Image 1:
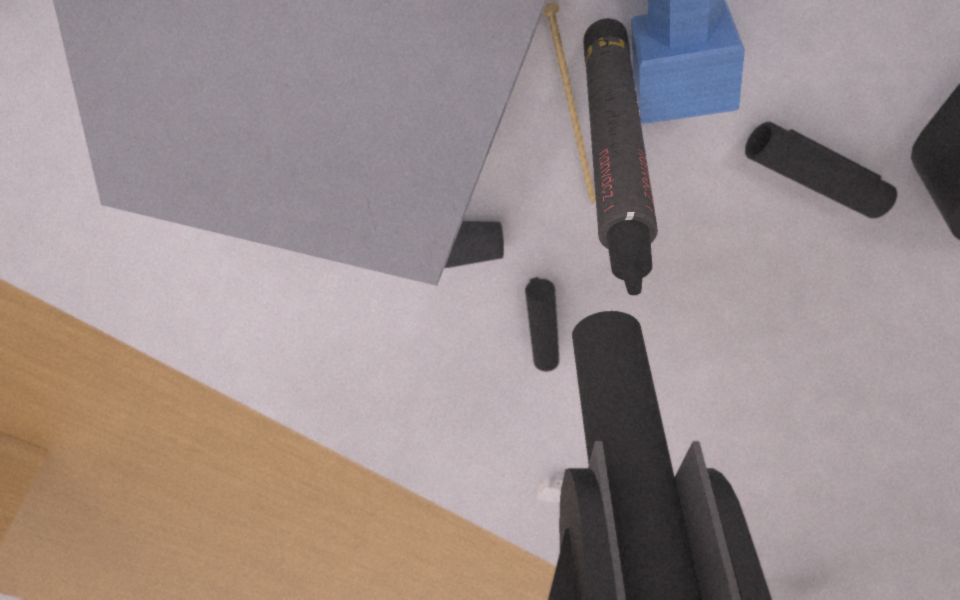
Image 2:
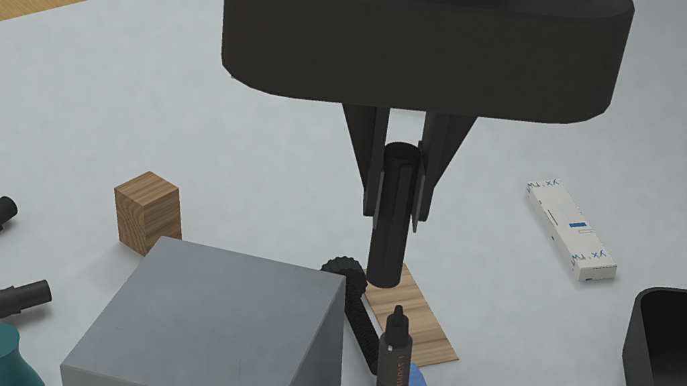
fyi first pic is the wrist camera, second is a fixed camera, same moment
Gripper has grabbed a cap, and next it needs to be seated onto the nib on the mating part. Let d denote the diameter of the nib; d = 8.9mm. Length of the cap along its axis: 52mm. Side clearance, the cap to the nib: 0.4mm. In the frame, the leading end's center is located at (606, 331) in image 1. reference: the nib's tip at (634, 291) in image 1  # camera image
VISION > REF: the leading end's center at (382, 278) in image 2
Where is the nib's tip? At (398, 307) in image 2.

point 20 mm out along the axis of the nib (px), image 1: (644, 379)
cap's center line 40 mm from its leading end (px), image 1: (645, 558)
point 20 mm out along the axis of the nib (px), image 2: (402, 262)
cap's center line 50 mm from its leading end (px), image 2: (401, 155)
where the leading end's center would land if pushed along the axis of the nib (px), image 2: (381, 303)
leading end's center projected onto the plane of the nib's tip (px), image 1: (602, 284)
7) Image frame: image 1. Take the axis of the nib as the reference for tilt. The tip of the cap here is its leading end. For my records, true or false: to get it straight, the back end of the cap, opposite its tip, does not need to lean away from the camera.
False
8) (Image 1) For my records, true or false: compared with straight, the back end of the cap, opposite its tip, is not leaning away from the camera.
True
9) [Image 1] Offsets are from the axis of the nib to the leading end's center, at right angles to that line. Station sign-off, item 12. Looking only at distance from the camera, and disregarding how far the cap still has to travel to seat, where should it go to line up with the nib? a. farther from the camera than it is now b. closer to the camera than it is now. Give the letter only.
a
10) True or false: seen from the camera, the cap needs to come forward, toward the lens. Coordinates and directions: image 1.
False
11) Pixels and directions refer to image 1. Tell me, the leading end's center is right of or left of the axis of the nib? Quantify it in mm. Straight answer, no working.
left, 5.9 mm
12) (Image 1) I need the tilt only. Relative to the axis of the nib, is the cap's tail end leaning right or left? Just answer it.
right
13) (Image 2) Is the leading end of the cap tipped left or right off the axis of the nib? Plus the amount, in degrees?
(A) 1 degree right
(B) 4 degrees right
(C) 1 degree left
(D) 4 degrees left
D
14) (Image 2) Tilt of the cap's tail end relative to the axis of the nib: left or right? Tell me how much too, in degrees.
right, 4 degrees
